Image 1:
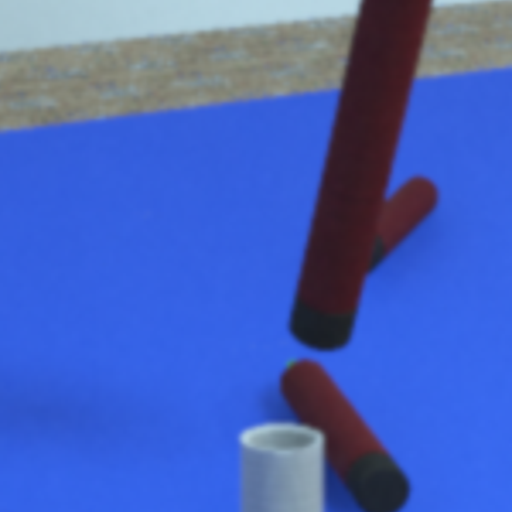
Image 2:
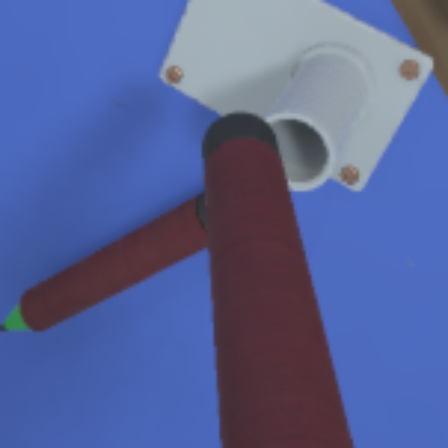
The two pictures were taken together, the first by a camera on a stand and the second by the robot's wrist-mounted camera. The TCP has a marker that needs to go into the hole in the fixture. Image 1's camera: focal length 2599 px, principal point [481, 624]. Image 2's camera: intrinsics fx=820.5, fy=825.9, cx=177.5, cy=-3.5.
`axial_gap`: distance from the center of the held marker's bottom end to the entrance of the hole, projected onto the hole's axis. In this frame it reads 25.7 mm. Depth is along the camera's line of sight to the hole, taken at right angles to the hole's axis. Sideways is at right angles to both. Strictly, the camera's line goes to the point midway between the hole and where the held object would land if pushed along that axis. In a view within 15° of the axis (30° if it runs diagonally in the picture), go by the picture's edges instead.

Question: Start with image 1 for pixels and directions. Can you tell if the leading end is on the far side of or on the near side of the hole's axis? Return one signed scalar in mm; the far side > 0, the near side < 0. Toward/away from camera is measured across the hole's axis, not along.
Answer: 11.1

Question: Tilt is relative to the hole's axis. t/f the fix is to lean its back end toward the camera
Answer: false

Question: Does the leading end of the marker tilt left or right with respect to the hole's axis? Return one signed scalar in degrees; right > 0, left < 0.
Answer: -9.7

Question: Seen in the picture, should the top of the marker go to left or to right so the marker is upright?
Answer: left
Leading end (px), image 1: [319, 333]
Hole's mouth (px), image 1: [281, 438]
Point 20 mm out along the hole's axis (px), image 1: [282, 365]
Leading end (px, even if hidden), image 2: [239, 144]
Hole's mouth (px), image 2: [292, 152]
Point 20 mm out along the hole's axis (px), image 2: [269, 190]
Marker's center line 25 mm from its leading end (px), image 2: [248, 204]
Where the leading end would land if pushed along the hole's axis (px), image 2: [271, 100]
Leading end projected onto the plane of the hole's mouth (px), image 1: [318, 425]
